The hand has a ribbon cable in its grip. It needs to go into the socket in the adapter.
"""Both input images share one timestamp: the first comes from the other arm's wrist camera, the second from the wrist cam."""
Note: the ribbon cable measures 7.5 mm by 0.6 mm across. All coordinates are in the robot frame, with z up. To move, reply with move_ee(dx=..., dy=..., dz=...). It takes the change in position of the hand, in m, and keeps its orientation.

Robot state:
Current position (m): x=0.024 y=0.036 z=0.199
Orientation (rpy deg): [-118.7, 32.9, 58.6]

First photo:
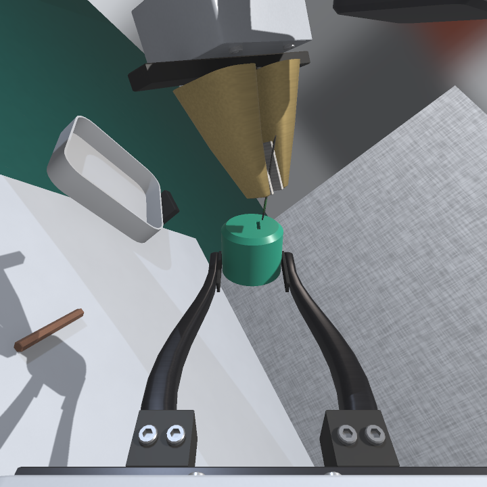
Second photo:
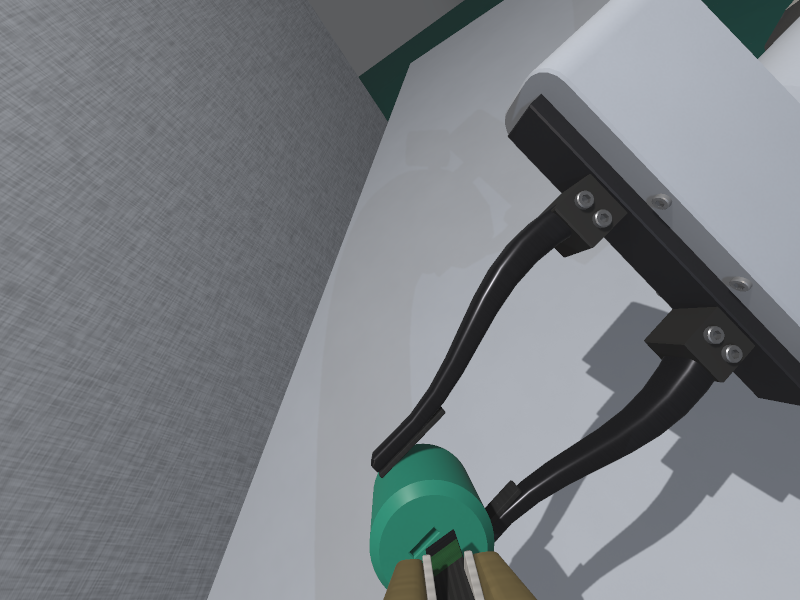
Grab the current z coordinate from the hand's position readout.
0.199
